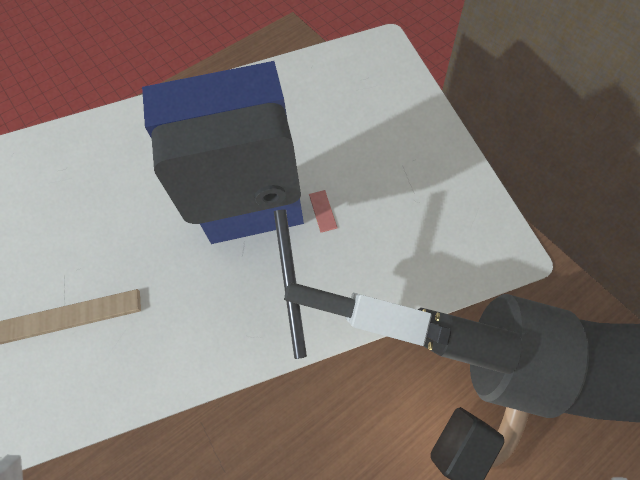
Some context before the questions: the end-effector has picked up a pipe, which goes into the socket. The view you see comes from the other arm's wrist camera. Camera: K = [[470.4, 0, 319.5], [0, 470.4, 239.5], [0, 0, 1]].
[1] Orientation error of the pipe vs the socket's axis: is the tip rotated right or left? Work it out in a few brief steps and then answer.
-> Tip at [279, 210]
50 mm back along its center line: [290, 286]
If it were straight, that would be at [294, 279]
The difference has a component of 5.6 px left
At about 1.6 px/mm, that's 5.6 / 1.6 = 3.5 mm
Its tail end leans asin(3.5 / 50) = 4° that way, so its tip points right
Answer: Right

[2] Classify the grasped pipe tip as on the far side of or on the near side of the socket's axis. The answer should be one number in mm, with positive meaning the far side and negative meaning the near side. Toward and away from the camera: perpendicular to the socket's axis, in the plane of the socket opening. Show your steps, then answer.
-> Tip at [279, 210], socket at [270, 198]
Gap along the axis ≈ 7.8 mm
Pushed straight in, it lands at [277, 201]
Its miss has a component of 4.2 px to the far side
Scale that way ≈ 0.83 px/mm
Offset = 4.2 / 0.83 = 5.1 mm
Answer: +5.1

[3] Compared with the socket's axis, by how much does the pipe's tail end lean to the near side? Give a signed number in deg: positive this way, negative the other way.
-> -23

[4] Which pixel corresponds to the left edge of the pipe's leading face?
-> [273, 211]

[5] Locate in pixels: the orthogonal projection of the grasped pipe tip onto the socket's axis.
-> [272, 208]
